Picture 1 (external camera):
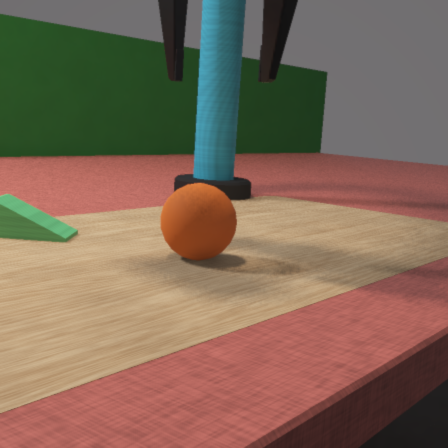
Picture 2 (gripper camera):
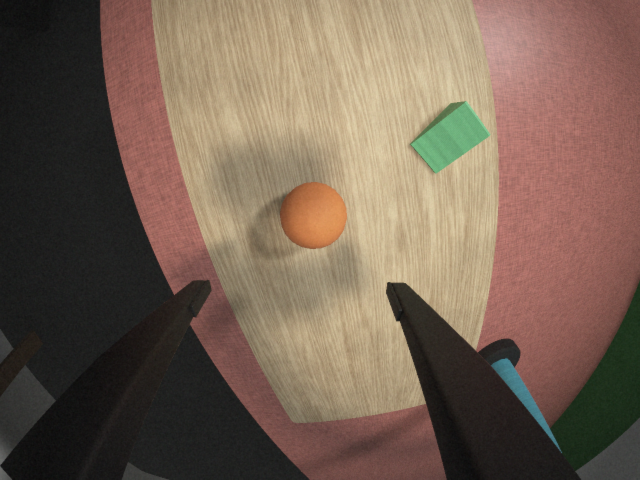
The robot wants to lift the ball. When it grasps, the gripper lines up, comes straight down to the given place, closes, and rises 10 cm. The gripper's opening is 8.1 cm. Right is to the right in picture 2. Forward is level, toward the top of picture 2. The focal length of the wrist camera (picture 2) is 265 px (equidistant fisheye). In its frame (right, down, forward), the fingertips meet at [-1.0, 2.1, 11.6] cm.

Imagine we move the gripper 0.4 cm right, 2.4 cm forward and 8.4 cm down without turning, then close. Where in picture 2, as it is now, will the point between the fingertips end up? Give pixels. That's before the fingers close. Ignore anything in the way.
[310, 190]

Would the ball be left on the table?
Yes

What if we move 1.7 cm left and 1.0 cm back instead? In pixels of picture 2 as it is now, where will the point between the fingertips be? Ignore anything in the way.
[261, 304]

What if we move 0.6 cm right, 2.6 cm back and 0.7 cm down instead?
[310, 321]
